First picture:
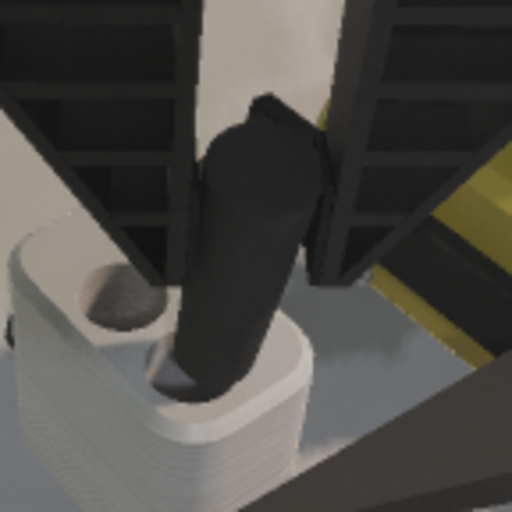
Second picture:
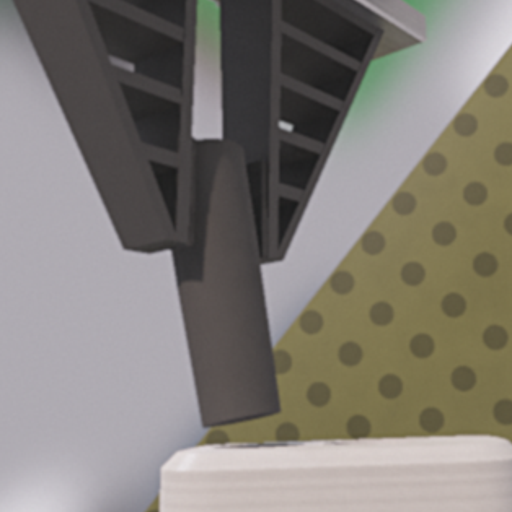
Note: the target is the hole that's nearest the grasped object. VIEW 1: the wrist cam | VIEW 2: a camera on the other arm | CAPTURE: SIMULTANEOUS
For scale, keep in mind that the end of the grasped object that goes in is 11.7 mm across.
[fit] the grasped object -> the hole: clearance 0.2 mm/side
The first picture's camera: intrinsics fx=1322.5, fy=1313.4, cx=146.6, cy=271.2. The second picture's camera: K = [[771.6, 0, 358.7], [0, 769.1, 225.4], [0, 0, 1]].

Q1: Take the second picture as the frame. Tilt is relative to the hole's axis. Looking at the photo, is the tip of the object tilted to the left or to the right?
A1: To the right.
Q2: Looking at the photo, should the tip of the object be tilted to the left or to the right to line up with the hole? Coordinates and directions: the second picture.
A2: To the left.
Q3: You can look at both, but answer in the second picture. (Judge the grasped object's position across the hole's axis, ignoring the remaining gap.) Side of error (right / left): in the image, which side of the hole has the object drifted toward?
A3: Left
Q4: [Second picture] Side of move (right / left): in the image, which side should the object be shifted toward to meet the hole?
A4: Right
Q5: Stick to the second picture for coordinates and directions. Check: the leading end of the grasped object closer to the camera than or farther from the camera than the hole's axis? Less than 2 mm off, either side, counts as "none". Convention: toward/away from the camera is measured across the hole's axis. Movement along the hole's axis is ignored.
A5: none
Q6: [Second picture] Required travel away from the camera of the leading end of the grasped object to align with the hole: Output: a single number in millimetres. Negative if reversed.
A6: +2
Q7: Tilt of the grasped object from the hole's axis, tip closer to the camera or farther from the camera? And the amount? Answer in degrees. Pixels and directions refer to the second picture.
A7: 4.3° closer
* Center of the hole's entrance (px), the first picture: (191, 365)
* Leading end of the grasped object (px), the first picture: (214, 350)
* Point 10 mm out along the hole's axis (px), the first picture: (195, 314)
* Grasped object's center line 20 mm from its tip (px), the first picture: (238, 263)
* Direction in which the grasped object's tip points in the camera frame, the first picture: [-0.09, 0.54, 0.84]
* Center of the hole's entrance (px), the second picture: (259, 446)
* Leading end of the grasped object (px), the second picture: (242, 419)
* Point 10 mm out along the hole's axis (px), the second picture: (258, 369)
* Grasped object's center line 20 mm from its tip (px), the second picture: (218, 273)
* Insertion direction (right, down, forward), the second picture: [0.03, 0.97, -0.23]
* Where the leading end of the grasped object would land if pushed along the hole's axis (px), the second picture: (242, 447)
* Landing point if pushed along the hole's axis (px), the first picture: (212, 367)
